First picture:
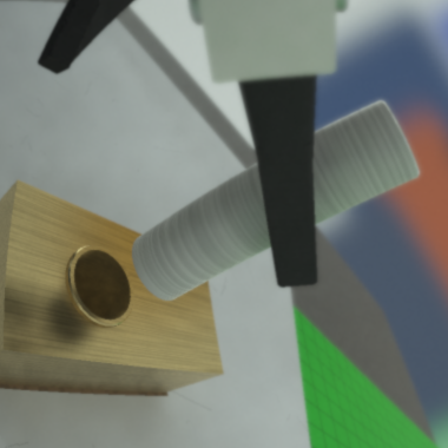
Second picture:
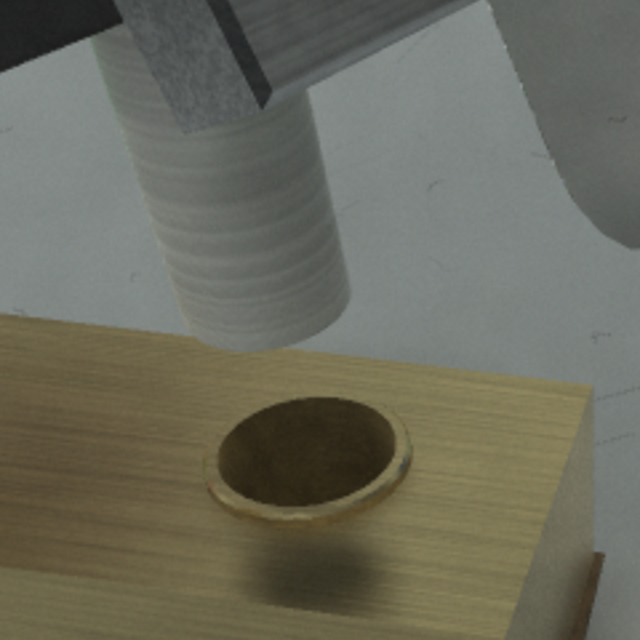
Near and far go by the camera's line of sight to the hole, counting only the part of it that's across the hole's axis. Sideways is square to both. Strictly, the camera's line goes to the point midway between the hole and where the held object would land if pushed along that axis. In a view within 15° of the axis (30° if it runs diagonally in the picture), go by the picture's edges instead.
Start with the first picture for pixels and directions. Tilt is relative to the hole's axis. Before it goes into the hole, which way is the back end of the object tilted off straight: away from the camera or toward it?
The back end is tilted 4.3° away from the camera.

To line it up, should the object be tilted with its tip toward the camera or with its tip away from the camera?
Tilt it 4.3° with its tip away from the camera.

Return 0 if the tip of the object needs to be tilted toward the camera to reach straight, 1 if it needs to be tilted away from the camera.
1

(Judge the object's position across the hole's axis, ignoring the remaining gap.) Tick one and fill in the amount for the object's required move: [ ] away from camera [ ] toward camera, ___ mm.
Toward camera, 1 mm

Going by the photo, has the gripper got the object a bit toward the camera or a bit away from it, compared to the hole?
A bit away from the camera, 1 mm.

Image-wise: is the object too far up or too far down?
Too far down

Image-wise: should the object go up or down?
Up

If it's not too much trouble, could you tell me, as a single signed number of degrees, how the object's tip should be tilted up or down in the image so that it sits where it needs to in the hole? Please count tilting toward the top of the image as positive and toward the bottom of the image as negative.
+2.7°

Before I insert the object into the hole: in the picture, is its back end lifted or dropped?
Lifted

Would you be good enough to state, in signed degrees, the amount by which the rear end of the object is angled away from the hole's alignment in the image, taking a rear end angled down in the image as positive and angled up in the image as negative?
-2.7°
